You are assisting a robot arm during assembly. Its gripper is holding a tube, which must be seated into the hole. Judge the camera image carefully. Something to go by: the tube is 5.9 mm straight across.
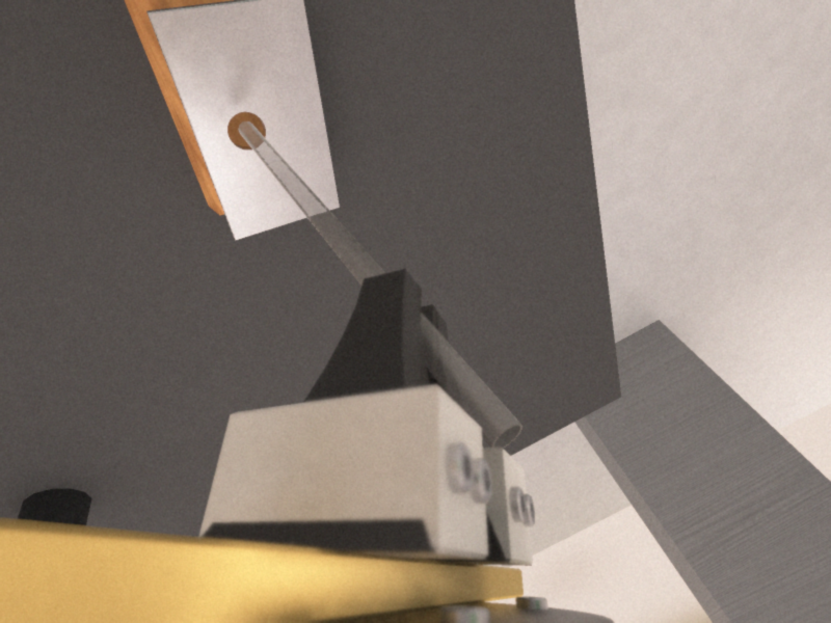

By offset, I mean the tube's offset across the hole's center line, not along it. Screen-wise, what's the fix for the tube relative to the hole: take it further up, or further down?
Take it further down on the screen.
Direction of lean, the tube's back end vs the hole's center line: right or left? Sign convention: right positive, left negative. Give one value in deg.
0
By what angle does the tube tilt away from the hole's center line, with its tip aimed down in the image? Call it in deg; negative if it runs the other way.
0
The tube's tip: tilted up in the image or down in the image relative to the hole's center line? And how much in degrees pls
0°
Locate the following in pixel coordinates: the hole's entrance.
(247, 131)
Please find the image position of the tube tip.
(246, 129)
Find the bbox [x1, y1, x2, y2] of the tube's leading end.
[238, 121, 254, 137]
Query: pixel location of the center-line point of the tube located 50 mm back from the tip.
(290, 181)
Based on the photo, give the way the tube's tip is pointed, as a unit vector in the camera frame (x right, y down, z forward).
[-0.51, -0.58, 0.63]
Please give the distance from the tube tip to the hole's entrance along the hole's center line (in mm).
19 mm
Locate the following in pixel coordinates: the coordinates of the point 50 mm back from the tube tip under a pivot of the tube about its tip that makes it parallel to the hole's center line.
(291, 181)
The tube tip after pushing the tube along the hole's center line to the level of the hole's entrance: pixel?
(234, 114)
